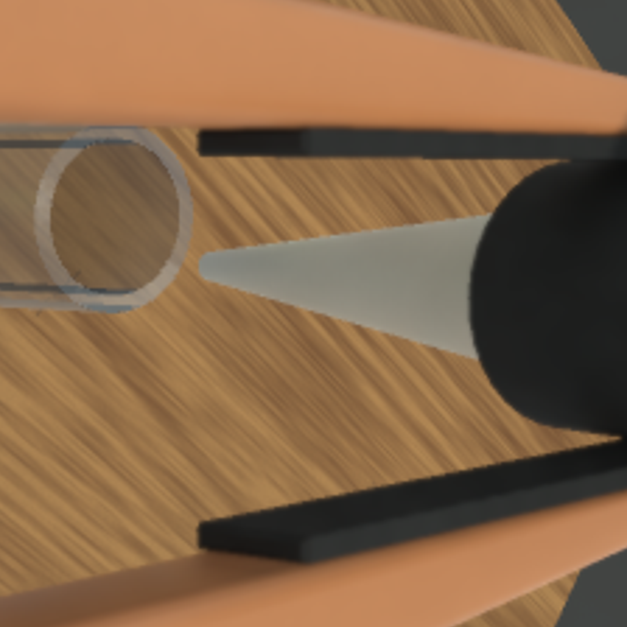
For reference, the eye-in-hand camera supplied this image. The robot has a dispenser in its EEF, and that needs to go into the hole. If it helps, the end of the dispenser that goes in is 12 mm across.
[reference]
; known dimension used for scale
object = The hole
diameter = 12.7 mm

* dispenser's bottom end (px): (211, 266)
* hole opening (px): (117, 217)
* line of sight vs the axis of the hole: 39°
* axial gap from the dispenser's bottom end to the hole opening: 3.5 mm
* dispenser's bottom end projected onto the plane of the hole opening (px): (182, 265)
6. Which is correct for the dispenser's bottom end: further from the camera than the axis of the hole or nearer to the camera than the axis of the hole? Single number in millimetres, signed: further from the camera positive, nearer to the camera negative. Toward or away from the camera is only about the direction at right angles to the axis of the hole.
6.8
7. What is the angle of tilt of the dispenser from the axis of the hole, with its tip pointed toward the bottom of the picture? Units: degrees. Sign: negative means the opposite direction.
-1
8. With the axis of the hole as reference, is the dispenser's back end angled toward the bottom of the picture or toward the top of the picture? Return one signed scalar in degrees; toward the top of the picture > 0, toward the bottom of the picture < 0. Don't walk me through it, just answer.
-1
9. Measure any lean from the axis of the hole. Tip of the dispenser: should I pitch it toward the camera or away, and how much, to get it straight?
Toward, 11°
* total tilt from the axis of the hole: 11°
